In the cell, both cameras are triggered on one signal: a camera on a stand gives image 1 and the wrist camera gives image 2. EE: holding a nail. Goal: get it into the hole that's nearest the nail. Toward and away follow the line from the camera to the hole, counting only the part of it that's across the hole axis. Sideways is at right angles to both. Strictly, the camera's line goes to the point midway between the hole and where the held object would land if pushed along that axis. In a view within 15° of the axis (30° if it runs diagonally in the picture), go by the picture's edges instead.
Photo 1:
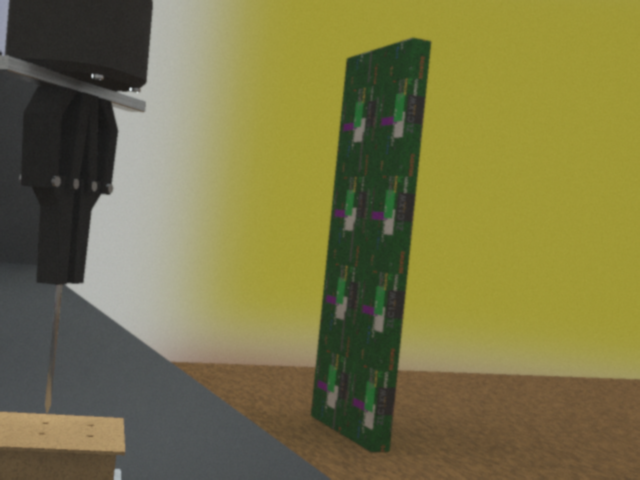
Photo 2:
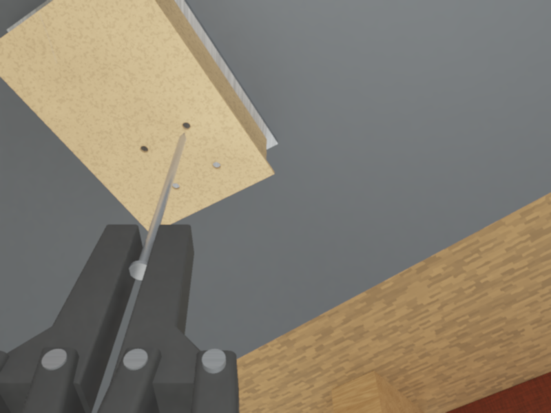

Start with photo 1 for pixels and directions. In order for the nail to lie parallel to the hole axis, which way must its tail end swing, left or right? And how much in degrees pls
0°

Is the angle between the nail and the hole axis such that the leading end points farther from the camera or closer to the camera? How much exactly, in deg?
0°

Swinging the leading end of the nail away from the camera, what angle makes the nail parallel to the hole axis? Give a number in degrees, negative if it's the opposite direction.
0
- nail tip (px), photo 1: (47, 413)
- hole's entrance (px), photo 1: (45, 423)
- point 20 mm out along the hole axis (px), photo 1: (49, 380)
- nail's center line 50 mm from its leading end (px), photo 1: (57, 306)
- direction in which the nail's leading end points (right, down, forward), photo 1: [-0.10, 0.99, 0.02]
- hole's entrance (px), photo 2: (186, 126)
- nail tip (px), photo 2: (184, 133)
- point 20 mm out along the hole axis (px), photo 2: (177, 153)
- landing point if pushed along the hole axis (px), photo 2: (186, 127)
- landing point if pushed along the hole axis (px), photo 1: (46, 423)
